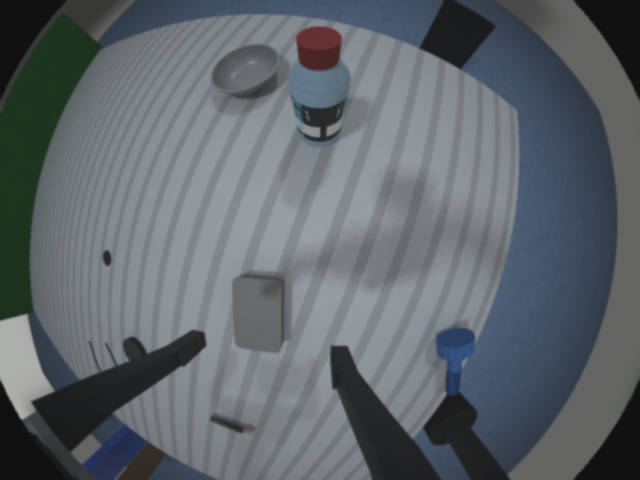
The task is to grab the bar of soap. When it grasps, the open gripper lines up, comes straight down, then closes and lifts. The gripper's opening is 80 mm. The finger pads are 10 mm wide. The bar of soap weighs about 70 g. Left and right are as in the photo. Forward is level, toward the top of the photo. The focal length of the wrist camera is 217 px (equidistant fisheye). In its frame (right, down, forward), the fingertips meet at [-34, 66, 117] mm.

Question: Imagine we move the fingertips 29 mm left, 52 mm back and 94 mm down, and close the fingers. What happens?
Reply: A finger catches its edge, and pushes it aside.

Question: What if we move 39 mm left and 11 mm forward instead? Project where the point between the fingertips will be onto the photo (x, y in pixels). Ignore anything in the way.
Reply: [205, 326]

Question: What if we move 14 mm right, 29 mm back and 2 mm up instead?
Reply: [289, 388]

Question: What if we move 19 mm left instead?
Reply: [235, 345]

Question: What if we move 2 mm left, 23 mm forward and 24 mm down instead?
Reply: [267, 302]
